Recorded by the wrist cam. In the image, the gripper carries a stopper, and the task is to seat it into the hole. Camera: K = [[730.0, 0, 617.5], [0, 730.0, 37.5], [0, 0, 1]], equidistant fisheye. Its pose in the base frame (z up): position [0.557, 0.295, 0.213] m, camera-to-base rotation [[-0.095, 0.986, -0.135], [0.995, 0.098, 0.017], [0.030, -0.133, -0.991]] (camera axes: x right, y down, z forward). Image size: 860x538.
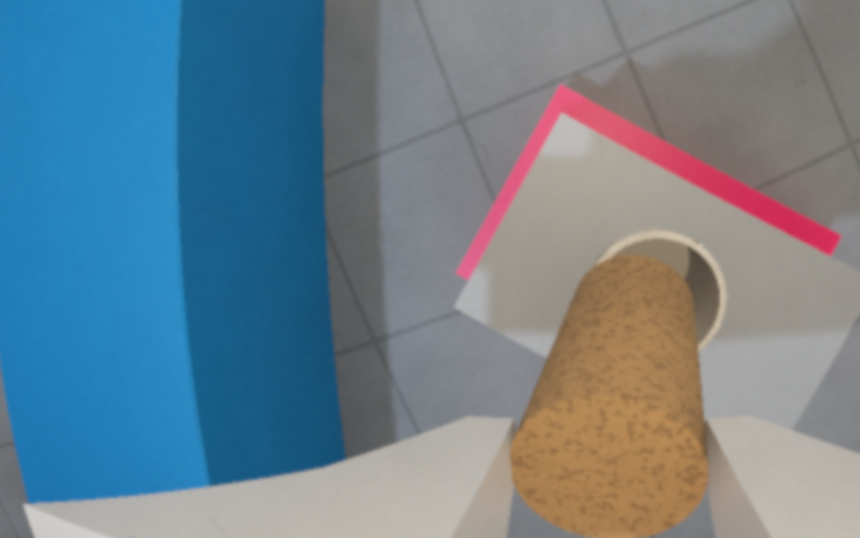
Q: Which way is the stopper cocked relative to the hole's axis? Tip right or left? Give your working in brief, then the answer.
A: Tip at [633, 308]
30 mm back along its center line: [618, 405]
If it were straight, that would be at [644, 358]
The difference has a component of 25.4 px left
At about 7.23 px/mm, that's 25.4 / 7.23 = 3.5 mm
Its back end leans asin(3.5 / 30) = 7° that way, so its tip points right
Final answer: Right

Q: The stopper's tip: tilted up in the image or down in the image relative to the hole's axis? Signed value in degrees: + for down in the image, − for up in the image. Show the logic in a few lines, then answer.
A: Tip at [633, 308]
30 mm back along its center line: [618, 405]
If it were straight, that would be at [644, 358]
The difference has a component of 48.7 px down in the image
At about 6.58 px/mm, that's 48.7 / 6.58 = 7.4 mm
Its back end leans asin(7.4 / 30) = 14° that way, so its tip points up in the image
Final answer: -14

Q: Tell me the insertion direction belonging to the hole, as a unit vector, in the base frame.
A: [0.00, 0.00, -1.00]

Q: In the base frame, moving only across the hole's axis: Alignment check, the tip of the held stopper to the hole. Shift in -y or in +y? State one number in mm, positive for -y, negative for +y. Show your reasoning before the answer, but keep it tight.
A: Move right ≈ 4.5 mm, along [-0.09, 1.00, 0.00]
Move down in the image ≈ -0.4 mm, along [1.00, 0.09, 0.00]
y: 4.5 × 1.0 + -0.4 × 0.09 = 4.5 mm
Final answer: -4.5

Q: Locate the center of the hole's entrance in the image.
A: [656, 300]

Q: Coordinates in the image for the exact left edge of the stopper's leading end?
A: [573, 305]

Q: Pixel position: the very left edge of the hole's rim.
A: [592, 301]

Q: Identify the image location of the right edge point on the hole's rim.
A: [720, 298]

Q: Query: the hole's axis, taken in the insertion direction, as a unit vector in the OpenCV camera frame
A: [-0.03, 0.13, 0.99]

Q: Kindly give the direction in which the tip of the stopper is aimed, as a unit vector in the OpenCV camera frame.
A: [0.09, -0.12, 0.99]

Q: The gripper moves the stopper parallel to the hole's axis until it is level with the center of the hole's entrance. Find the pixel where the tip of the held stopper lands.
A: [632, 303]

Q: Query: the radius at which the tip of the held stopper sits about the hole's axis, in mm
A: 4.5
